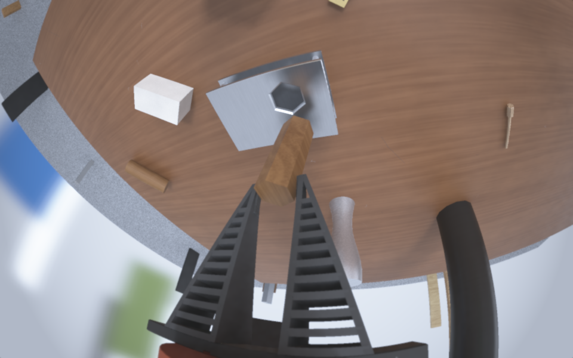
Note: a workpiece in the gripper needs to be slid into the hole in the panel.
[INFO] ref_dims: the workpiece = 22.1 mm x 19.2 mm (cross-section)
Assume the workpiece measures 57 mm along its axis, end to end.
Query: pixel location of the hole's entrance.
[287, 98]

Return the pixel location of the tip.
[298, 128]

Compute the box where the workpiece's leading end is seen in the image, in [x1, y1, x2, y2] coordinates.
[284, 116, 313, 140]

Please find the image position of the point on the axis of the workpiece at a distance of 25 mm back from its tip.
[289, 152]

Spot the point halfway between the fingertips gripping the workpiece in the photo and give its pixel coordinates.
[279, 181]

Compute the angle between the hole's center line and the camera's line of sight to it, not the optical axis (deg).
28 degrees

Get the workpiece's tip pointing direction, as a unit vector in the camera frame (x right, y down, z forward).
[0.26, -0.75, 0.61]

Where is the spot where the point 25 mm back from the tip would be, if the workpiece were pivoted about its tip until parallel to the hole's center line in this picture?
[294, 152]

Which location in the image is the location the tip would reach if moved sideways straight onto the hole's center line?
[283, 110]

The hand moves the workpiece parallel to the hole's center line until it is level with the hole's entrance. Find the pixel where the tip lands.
[300, 115]

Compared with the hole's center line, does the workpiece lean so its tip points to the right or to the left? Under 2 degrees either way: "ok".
Right

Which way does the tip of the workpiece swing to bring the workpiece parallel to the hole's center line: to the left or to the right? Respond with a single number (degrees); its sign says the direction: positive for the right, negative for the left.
-7

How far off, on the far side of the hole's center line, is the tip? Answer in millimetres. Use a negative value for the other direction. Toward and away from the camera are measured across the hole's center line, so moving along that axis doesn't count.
12.0

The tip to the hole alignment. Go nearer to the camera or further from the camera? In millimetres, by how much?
Nearer, 12.0 mm

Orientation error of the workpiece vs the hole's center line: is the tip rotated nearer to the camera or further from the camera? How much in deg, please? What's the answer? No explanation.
Nearer, 3 degrees

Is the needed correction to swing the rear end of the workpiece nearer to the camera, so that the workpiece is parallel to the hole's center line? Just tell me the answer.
Yes

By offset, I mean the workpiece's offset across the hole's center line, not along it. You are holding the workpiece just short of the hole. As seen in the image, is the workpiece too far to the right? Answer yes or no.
Yes

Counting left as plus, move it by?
12.4 mm
